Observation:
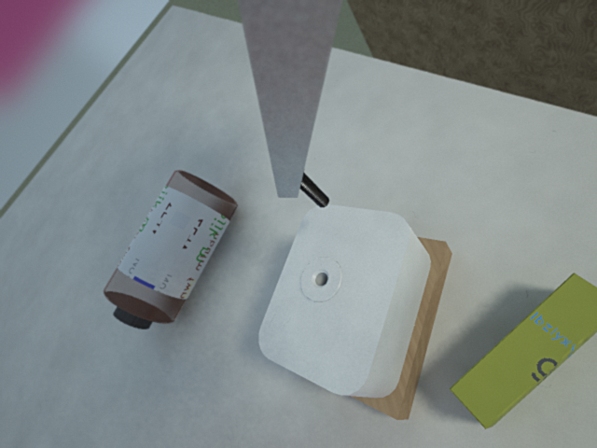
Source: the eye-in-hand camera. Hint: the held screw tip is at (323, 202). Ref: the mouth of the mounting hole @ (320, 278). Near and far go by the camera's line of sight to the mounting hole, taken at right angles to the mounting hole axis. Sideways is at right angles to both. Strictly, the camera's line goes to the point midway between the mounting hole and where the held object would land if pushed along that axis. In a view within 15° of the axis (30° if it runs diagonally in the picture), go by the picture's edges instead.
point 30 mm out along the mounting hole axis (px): (286, 258)
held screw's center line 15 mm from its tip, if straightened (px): (306, 185)
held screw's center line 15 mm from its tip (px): (307, 185)
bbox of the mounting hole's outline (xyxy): [314, 271, 326, 285]
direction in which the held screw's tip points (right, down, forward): [0.51, 0.40, 0.76]
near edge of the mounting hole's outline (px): (324, 282)
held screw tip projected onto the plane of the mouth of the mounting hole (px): (348, 226)
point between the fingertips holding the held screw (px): (288, 176)
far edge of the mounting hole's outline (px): (315, 274)
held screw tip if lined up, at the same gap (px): (291, 260)
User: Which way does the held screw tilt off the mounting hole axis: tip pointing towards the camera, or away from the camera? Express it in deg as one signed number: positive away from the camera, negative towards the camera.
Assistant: 1
